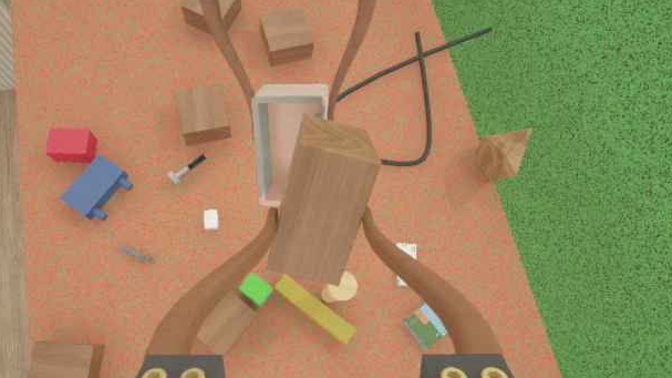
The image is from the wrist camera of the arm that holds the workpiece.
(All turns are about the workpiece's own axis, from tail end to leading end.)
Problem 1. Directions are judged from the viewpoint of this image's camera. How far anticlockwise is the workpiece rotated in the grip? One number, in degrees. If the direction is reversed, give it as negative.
-16.3
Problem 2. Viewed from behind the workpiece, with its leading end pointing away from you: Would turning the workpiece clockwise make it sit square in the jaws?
No
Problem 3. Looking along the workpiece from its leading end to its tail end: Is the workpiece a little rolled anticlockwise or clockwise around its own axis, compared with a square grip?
Anticlockwise
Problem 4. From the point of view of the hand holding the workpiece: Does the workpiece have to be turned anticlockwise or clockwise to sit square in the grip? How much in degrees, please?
Anticlockwise, 16.3 degrees
